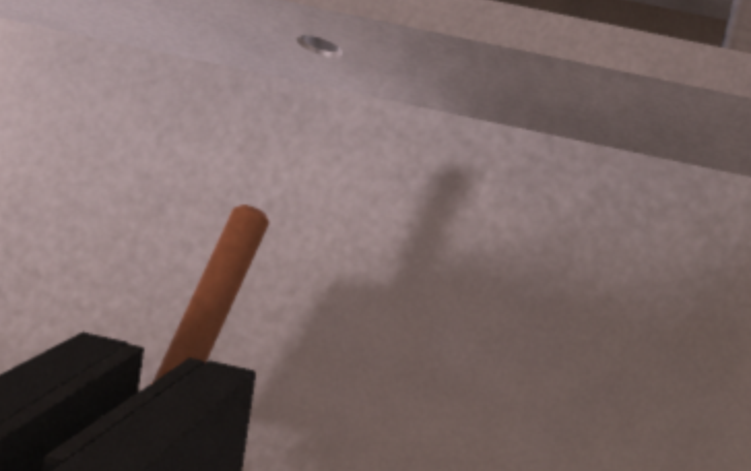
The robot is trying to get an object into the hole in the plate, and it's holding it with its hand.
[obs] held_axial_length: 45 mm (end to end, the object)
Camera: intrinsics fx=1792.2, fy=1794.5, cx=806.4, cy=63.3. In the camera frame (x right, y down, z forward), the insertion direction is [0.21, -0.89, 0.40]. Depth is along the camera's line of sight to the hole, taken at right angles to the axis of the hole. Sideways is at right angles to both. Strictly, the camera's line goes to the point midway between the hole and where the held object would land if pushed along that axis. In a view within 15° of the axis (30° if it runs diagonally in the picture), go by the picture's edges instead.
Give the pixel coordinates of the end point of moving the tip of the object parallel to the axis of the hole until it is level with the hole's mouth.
[313, 45]
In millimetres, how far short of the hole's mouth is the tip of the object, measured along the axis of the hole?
22.1 mm
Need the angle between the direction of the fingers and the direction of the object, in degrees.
57 degrees
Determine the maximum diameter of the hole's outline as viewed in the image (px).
40 px
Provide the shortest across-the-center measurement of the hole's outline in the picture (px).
13 px
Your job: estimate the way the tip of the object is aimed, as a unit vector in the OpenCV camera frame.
[0.30, -0.87, 0.39]
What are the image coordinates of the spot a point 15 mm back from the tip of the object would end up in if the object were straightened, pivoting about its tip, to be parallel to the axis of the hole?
[210, 329]
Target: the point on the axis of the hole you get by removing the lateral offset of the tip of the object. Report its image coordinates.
[259, 210]
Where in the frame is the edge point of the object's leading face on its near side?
[254, 207]
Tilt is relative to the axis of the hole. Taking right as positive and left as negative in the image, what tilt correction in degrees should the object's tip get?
-4°
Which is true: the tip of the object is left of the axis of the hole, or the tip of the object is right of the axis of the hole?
left
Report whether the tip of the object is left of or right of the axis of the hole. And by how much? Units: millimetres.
left, 0.7 mm
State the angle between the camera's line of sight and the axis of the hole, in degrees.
70 degrees
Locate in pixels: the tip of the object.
[253, 210]
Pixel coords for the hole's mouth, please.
[319, 46]
